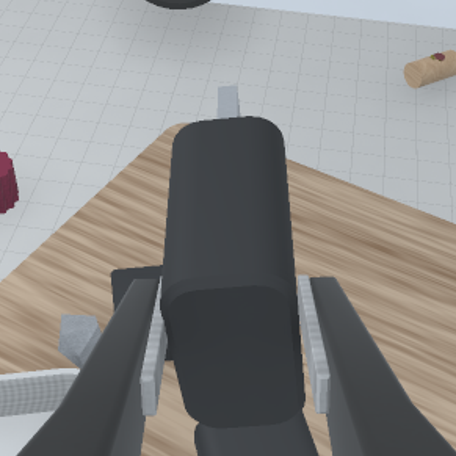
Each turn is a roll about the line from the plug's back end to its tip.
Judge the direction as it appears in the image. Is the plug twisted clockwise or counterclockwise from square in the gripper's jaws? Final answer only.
Counterclockwise

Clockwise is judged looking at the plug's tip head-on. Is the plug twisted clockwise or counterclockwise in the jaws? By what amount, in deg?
Clockwise, 6°

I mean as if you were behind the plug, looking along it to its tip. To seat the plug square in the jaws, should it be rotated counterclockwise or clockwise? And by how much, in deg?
Clockwise, 6°

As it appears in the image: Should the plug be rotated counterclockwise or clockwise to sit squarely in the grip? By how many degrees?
Clockwise, 6°

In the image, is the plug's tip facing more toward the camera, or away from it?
Away
